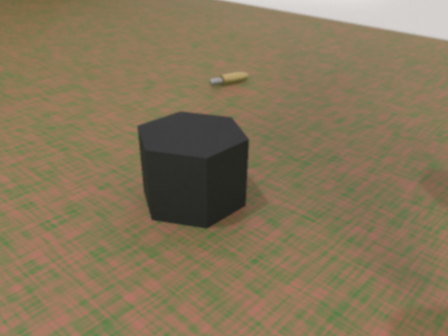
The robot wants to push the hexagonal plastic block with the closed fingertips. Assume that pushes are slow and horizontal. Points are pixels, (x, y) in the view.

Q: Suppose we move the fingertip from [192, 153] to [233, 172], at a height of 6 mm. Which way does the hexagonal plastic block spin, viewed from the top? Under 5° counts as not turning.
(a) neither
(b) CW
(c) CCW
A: b
